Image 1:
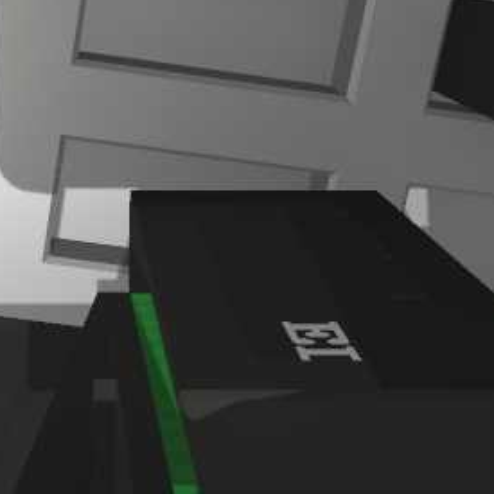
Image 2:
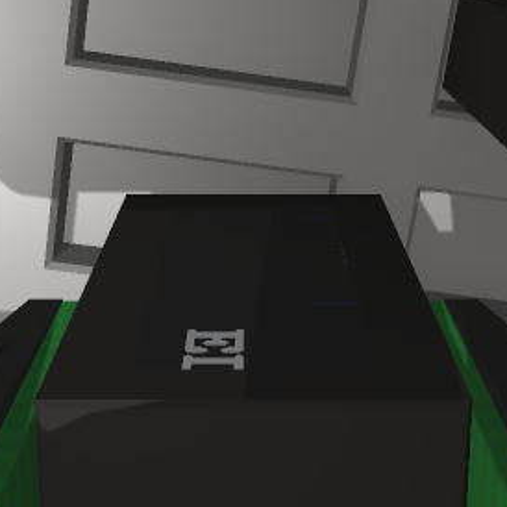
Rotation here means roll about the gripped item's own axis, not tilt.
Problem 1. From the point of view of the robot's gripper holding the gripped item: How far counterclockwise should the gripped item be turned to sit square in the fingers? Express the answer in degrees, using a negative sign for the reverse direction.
0
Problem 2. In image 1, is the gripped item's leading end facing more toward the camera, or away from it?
away
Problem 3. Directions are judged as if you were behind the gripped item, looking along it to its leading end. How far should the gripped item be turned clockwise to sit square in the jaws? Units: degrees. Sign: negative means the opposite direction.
0
